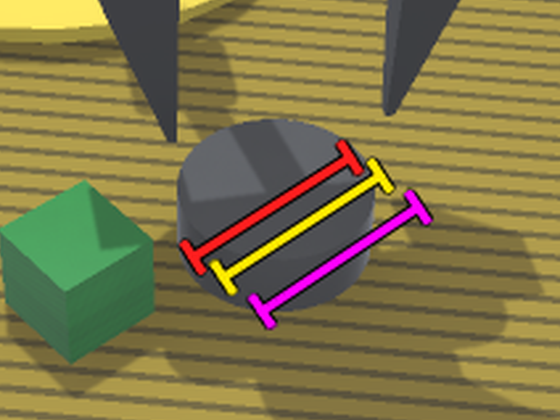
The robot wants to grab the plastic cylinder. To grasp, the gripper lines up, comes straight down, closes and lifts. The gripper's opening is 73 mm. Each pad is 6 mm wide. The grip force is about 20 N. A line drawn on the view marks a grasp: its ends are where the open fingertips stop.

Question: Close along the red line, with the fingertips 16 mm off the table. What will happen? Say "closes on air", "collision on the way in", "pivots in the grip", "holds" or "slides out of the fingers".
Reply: holds
